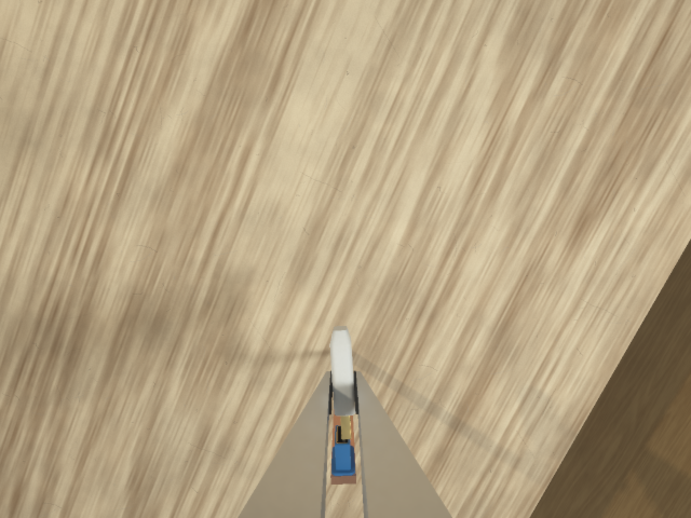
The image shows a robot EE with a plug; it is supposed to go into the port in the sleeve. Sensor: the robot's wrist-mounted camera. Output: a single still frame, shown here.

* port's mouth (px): (342, 434)
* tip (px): (346, 433)
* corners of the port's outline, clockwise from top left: (337, 426), (347, 426), (347, 442), (337, 443)
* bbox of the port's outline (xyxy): [337, 426, 347, 443]
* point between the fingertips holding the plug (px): (343, 374)
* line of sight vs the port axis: 55°
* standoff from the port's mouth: 3 mm
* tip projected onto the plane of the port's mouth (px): (346, 438)
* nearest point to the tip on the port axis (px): (342, 428)
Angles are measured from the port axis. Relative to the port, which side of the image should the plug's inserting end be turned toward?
Left
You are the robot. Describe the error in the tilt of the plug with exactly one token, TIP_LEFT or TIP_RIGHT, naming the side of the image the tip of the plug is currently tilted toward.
TIP_RIGHT
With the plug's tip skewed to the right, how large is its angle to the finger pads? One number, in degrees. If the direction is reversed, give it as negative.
3
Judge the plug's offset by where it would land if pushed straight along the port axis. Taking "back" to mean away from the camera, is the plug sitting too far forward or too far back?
too far forward
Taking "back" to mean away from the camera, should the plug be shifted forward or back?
back
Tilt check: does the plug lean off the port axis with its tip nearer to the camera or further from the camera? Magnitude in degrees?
nearer, 9°
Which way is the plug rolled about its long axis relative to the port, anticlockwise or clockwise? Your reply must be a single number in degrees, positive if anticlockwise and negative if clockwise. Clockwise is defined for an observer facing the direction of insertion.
0
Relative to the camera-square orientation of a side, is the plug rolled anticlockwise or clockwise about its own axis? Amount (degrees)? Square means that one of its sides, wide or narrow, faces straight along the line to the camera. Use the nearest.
clockwise, 2°
